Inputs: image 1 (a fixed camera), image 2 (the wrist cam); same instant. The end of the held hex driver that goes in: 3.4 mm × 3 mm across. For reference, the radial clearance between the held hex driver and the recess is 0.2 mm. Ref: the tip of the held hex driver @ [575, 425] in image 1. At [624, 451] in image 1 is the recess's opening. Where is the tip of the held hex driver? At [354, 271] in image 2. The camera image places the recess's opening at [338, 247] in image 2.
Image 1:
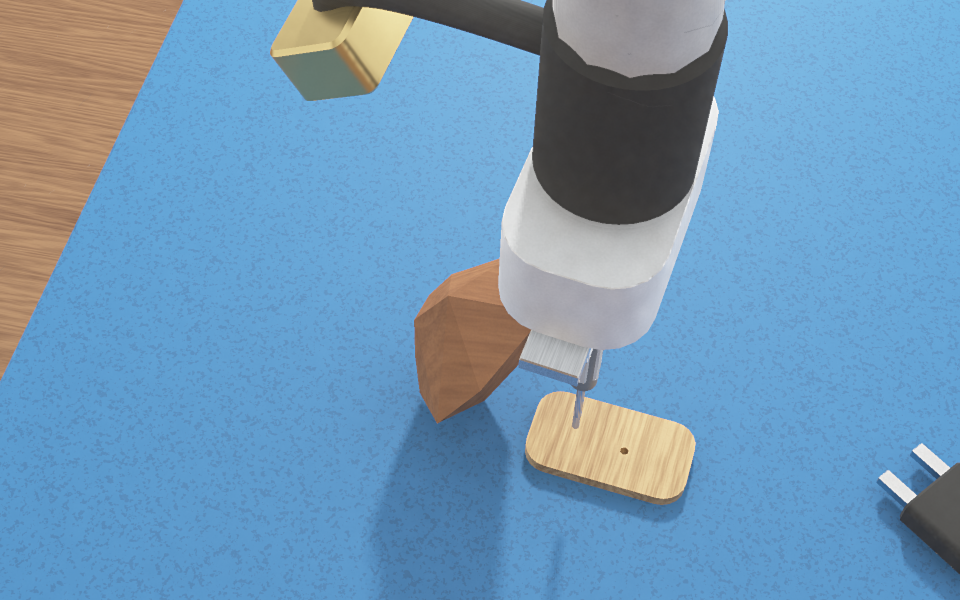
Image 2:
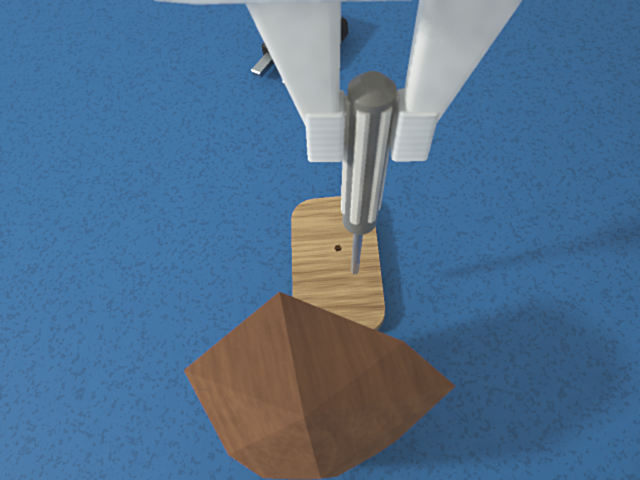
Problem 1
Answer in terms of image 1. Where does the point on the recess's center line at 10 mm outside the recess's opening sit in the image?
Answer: [627, 438]
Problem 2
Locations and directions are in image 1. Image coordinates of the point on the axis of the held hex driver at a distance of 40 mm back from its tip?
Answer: [583, 377]
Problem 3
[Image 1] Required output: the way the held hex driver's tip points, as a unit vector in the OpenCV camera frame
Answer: [-0.02, 0.55, 0.83]
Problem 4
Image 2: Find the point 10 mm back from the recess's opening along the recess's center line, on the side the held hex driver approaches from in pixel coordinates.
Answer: [336, 237]
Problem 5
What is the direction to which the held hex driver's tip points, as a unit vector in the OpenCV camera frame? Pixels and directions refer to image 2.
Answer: [0.03, 0.50, 0.87]
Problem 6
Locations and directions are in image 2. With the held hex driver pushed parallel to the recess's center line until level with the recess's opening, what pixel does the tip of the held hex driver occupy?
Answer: [356, 290]
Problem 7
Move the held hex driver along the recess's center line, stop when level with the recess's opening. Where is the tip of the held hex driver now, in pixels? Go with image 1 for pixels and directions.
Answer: [571, 449]
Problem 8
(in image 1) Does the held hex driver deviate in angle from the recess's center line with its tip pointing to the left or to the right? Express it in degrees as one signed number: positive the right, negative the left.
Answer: 0
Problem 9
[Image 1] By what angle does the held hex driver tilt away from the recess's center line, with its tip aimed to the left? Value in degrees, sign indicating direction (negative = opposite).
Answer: 0
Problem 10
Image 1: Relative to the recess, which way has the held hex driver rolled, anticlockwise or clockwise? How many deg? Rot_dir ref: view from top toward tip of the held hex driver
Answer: Unclear from this view: somewhere between 21° clockwise and 11° anticlockwise. I'd look again from closer, or from another side.
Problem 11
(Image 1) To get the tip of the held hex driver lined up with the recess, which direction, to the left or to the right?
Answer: right
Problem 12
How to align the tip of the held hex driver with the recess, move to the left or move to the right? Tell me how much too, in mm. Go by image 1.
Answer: right, 22.3 mm
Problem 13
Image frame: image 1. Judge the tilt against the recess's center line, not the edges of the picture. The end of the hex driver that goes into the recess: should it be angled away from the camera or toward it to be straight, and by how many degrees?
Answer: Toward the camera, 5°
